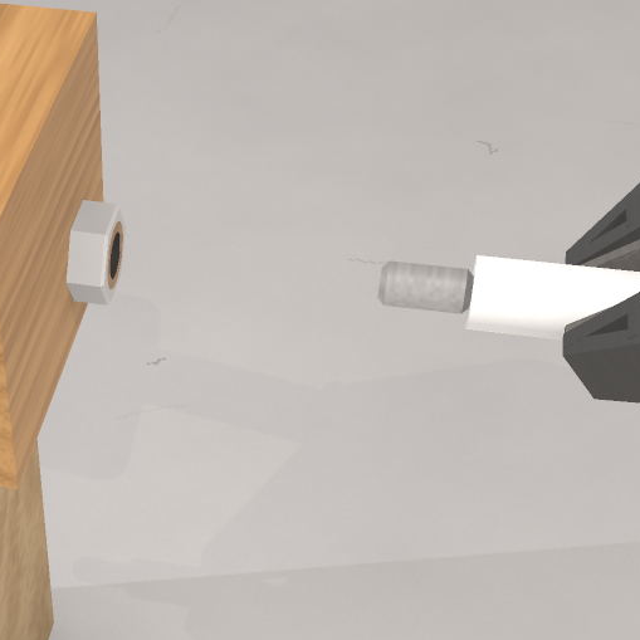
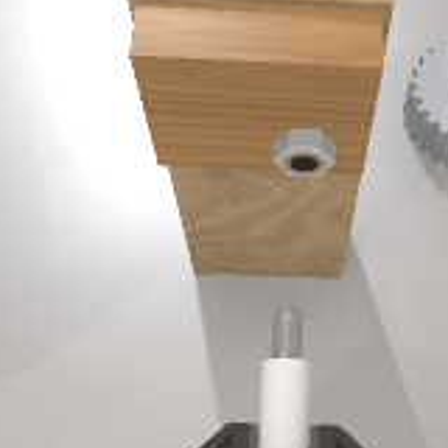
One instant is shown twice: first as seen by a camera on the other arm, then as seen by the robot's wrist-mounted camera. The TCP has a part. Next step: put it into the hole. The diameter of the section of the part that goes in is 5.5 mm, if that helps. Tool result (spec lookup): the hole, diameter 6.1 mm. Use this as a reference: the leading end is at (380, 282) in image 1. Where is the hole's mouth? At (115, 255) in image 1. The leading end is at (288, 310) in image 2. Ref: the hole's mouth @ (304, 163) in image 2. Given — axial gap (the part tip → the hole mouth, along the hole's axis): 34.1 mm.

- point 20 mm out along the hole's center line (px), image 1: (268, 274)
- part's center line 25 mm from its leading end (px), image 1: (590, 305)
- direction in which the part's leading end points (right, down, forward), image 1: [-0.97, -0.14, 0.19]
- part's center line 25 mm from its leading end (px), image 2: (283, 441)
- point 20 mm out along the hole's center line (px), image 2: (301, 249)
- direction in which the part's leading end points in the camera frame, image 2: [0.01, -0.91, 0.41]
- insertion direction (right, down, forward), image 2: [0.01, -0.92, 0.39]
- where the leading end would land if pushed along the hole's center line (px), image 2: (293, 156)
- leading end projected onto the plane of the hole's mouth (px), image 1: (110, 249)
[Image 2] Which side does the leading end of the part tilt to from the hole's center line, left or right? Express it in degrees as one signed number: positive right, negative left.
0
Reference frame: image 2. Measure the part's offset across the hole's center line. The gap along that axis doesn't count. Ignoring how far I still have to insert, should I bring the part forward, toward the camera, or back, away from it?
I should bring it back.
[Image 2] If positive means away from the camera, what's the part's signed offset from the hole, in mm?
-3 mm
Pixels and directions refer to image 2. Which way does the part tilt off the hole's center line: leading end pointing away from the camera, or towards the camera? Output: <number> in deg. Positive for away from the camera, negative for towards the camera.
+1
